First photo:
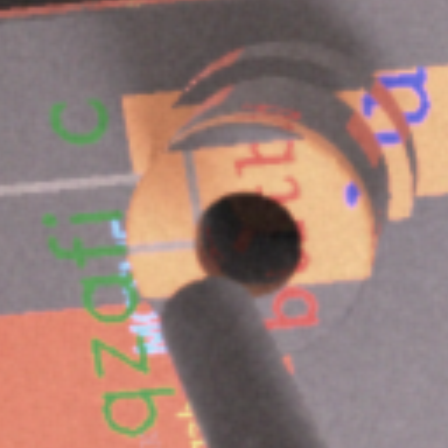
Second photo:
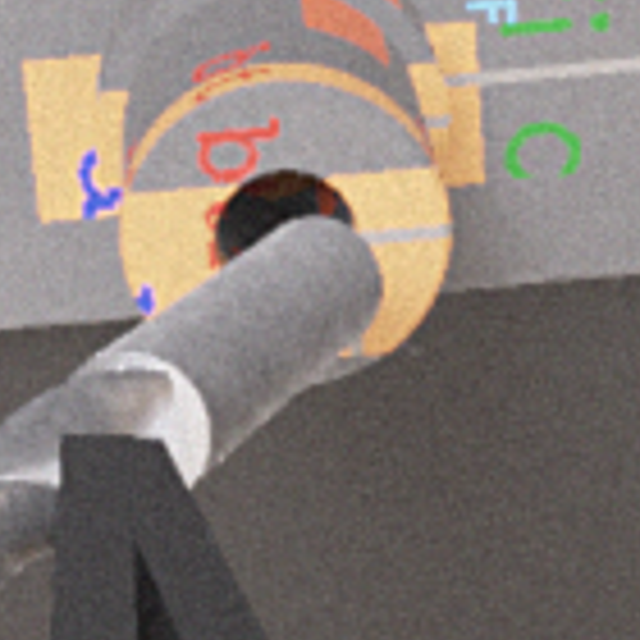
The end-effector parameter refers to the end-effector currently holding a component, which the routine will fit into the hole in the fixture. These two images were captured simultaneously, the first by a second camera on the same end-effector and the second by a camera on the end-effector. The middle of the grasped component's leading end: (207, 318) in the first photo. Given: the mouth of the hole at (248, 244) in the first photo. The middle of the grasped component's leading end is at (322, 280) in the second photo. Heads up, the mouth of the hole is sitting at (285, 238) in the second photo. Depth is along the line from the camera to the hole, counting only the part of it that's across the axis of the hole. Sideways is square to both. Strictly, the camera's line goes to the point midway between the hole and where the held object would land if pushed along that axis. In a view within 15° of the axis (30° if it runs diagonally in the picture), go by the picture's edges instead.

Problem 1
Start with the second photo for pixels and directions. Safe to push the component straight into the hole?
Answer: No. Tilt the component's back end 17 deg to the right and 12 deg away from the viewer, pivoting on its leading end. Shift the component 1.9 mm to the left and 2.4 mm away from the viewer. Then push it straight in.
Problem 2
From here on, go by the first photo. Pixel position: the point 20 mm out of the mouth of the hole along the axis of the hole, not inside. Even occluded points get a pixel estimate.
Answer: (213, 306)
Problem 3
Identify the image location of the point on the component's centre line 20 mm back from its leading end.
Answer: (255, 426)
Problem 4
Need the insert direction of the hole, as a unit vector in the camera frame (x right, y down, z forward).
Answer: [0.00, -0.34, 0.94]
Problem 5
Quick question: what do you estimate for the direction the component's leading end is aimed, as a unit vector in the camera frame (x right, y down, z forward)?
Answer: [-0.32, -0.46, 0.83]
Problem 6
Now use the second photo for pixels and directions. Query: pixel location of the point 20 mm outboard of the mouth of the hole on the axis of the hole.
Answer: (300, 357)
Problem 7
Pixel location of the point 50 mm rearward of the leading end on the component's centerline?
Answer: (40, 502)
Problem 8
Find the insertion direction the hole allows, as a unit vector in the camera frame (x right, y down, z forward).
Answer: [0.00, -0.34, 0.94]
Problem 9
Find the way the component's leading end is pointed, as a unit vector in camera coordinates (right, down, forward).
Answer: [0.32, -0.17, 0.93]
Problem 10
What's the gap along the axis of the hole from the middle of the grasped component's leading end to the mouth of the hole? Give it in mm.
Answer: 14.2 mm
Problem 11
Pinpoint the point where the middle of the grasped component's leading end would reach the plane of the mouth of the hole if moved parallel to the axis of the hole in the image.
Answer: (310, 200)
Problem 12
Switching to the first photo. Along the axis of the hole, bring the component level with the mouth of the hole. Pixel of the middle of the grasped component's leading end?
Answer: (232, 273)
